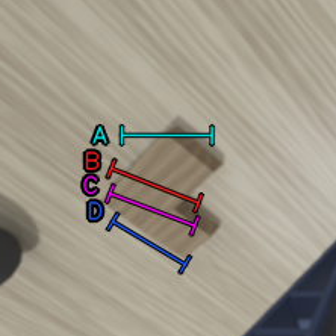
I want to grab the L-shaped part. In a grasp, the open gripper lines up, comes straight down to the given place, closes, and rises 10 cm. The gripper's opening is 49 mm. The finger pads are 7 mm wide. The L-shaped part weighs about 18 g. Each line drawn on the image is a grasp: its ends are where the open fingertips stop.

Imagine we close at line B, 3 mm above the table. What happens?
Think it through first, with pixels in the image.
Open fingertips: (111, 168) and (198, 202)
Way in: clear.
The fingers overlap it by 8 mm from their tips.
Width at the pads: 35 mm
Once gripped, the pads press on it about 20° from head-on.
Weight: about 18 g
Center of mass: (167, 196), 8 mm horizontally from the middle of where it's gripped
The pads can hold that.
Answer: It's held firmly, and lifts cleanly.
